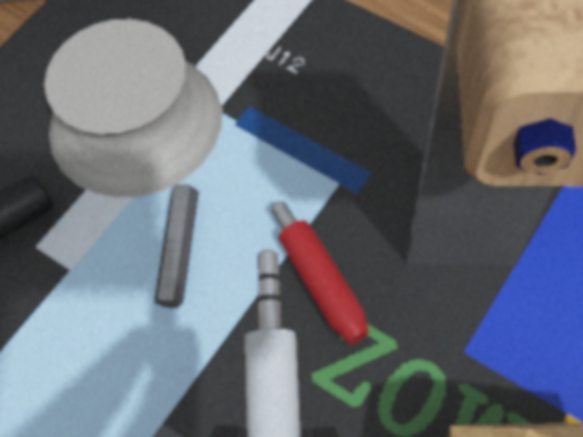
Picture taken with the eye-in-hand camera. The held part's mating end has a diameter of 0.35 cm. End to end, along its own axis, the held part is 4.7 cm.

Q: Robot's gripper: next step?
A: Swing the held part's back end 4 degrees left and 5 degrees towards the camera, pivoting on its leading end. Shift the held part 44.7 mm right and 5.2 mm towards the camera. Then slide it straight in.
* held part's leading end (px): (267, 251)
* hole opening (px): (545, 160)
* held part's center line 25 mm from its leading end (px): (272, 406)
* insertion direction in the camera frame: [0.03, -0.91, 0.42]
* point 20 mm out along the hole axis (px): (559, 278)
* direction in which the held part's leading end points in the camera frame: [-0.05, -0.94, 0.35]

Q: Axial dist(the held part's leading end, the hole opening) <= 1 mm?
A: no
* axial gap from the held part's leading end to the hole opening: 12.1 mm
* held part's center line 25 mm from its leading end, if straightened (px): (258, 403)
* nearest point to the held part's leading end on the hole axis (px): (554, 229)
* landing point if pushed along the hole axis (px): (271, 187)
